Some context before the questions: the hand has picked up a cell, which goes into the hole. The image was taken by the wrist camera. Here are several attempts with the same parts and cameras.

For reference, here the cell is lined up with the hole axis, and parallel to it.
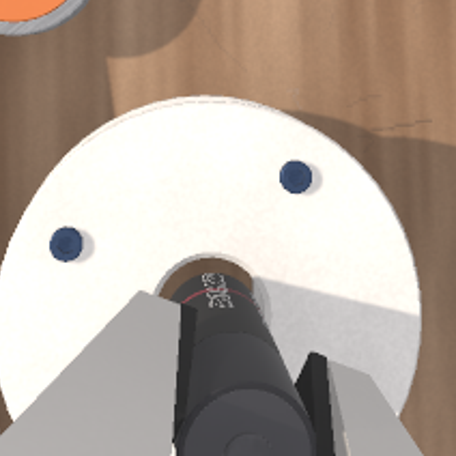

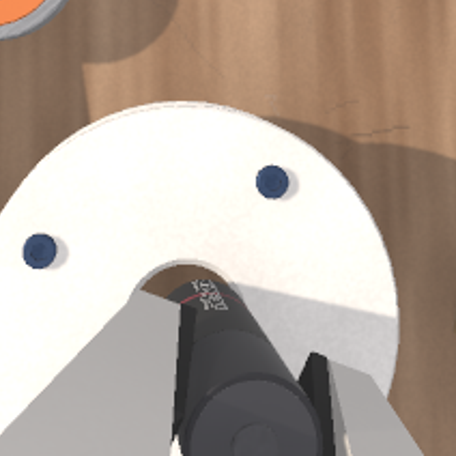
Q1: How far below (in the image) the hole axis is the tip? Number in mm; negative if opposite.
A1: 0.4

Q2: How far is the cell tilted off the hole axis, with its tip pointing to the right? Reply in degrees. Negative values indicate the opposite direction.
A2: -1

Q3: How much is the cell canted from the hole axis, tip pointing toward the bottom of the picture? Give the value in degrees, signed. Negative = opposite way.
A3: 1

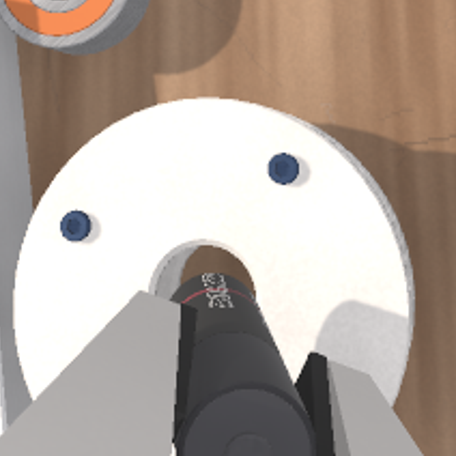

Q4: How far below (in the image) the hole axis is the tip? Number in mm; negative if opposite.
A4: 1.6

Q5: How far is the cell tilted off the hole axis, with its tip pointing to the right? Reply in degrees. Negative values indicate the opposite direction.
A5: -16

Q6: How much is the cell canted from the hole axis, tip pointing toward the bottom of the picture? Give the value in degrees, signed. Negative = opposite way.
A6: -7

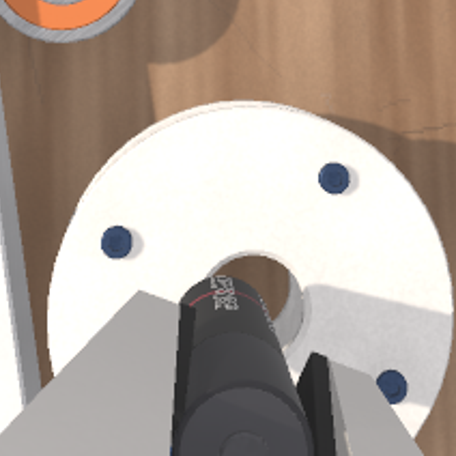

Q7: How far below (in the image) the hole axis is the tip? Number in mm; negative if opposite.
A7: -0.8

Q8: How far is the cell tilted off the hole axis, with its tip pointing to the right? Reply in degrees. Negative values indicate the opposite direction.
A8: 2

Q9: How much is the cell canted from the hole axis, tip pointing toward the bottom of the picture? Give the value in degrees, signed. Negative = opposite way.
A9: 1

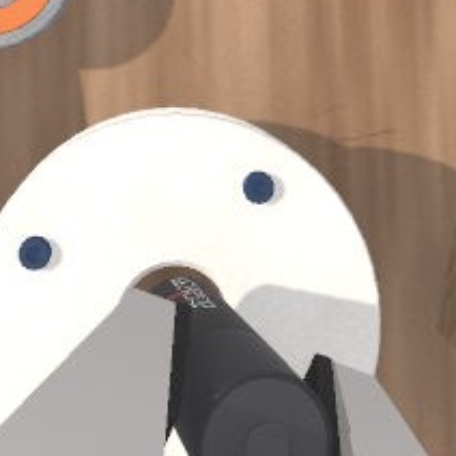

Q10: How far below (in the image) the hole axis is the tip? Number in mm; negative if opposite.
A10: -1.8

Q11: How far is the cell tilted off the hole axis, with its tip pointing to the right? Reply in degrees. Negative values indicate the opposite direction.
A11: -8

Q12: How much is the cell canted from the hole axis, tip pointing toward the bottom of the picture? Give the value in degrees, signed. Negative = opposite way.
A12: 2

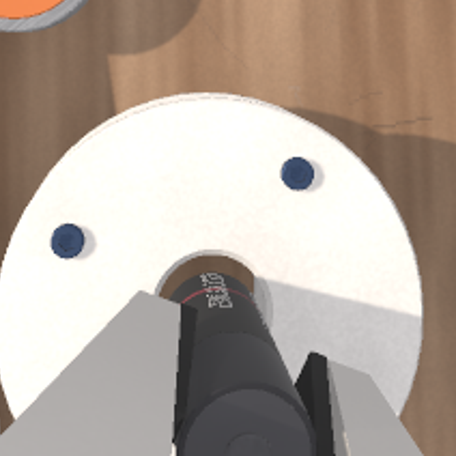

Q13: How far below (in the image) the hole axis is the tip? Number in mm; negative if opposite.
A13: 0.5

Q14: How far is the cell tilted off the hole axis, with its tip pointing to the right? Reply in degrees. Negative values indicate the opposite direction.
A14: 0

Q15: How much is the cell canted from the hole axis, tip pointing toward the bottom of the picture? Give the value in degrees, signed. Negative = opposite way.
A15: 0

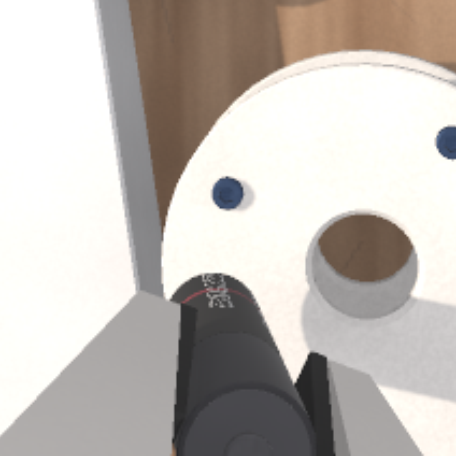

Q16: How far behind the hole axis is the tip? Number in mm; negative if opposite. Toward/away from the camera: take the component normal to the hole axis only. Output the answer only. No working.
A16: 9.0

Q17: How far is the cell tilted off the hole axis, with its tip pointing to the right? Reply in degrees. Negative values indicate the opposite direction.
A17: -11

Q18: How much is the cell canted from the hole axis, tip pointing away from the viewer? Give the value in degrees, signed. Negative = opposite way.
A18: 9

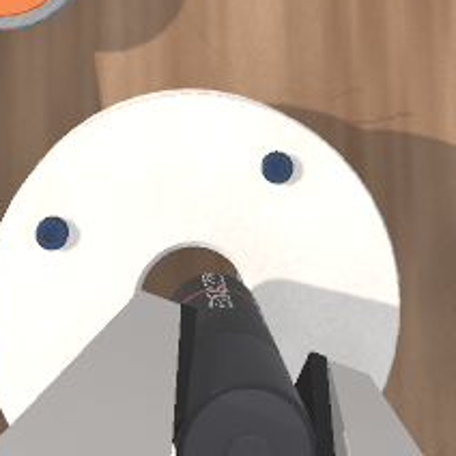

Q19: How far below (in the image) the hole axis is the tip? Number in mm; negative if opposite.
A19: 1.0

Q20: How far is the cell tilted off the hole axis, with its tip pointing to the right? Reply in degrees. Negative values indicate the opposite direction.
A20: 0

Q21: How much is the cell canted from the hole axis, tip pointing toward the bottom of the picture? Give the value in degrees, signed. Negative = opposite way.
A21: 0
